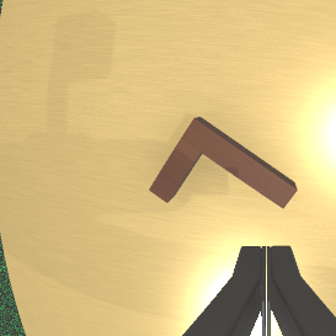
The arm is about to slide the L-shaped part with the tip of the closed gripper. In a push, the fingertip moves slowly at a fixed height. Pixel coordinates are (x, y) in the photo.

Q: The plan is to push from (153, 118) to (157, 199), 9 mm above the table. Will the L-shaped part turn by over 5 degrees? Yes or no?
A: Yes
